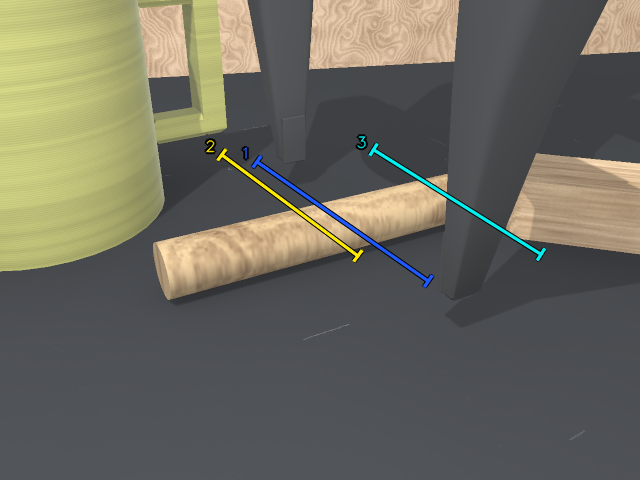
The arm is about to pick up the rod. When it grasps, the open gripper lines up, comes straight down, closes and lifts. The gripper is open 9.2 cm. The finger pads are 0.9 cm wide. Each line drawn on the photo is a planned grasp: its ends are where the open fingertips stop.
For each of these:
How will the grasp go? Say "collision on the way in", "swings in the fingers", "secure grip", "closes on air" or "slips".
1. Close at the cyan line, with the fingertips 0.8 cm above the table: secure grip
